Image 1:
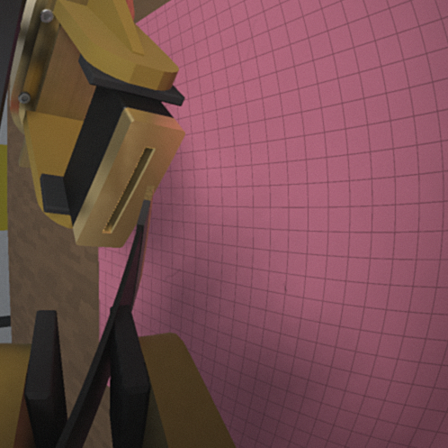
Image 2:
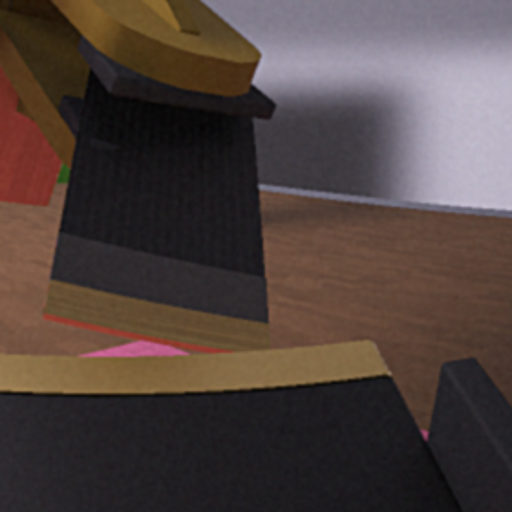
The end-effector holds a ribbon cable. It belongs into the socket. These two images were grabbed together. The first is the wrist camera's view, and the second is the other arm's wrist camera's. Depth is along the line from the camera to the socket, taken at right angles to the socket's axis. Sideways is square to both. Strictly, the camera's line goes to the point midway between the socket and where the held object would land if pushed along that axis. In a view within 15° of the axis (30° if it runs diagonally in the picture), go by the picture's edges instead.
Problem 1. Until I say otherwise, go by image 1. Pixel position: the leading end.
(144, 235)

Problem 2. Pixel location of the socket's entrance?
(127, 194)

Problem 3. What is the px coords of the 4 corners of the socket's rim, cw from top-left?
(146, 148), (153, 149), (110, 232), (103, 232)

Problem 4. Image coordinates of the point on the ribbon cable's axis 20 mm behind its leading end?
(119, 324)

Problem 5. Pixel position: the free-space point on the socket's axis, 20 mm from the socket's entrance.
(157, 270)

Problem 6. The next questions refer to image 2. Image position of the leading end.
(159, 341)

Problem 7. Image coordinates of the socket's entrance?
(163, 415)

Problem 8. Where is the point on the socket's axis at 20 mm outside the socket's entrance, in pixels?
(161, 301)

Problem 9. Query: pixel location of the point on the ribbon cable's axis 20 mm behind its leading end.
(167, 190)

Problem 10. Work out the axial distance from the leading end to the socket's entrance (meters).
0.012

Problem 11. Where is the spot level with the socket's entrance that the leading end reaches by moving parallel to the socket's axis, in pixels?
(160, 416)

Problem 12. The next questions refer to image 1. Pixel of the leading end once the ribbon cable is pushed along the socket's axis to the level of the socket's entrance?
(128, 193)

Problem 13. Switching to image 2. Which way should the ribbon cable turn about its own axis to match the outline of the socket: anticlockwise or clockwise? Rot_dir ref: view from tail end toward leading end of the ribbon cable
clockwise

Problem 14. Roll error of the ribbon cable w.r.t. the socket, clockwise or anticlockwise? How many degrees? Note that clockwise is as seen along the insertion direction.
20° anticlockwise

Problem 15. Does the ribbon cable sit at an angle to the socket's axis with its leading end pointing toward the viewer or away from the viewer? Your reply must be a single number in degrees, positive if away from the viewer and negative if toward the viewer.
28

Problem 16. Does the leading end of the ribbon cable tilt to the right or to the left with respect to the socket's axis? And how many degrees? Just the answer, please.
4° left

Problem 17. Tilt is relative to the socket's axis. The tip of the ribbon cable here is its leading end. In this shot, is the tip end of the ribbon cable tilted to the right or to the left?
It's tilted to the left.
